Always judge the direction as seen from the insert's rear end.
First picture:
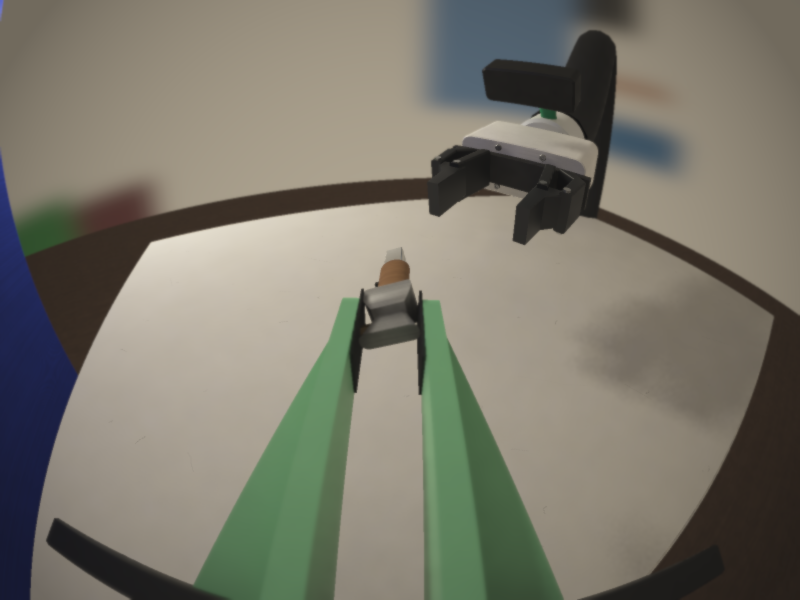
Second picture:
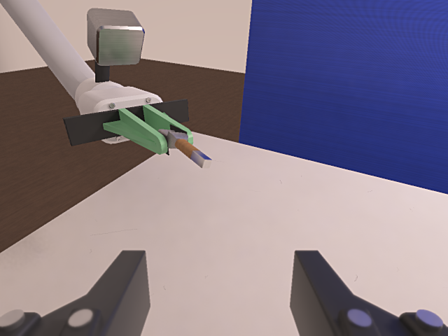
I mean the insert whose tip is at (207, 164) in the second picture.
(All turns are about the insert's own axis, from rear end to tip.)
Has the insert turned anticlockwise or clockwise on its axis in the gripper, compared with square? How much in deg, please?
Anticlockwise, 17 degrees

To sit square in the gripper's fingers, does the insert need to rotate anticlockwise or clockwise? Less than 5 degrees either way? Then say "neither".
Clockwise
